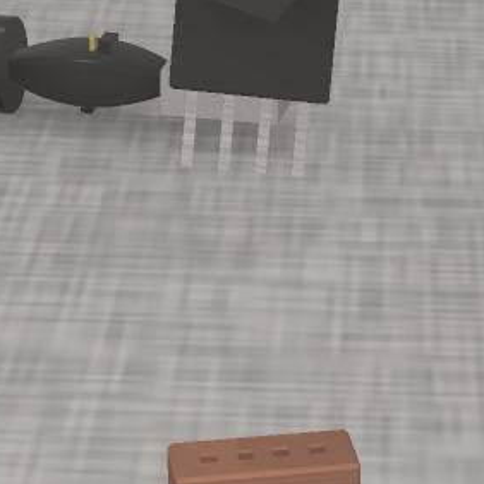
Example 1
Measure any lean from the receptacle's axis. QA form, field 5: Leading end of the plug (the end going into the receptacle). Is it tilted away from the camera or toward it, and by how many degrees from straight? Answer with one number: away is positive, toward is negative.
-20.1°
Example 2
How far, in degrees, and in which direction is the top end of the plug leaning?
5.6° to the right
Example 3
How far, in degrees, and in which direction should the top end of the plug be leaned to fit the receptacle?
5.6° to the left
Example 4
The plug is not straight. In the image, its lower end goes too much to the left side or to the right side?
left
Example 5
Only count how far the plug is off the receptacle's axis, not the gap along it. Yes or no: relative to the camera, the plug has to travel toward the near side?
Yes
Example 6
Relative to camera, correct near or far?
Near
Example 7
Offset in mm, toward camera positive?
-12 mm
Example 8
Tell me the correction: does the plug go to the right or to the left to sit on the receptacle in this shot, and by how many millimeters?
To the right, 2 millimeters
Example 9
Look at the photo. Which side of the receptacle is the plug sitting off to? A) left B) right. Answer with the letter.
A
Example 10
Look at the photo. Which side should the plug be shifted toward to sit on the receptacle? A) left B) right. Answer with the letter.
B
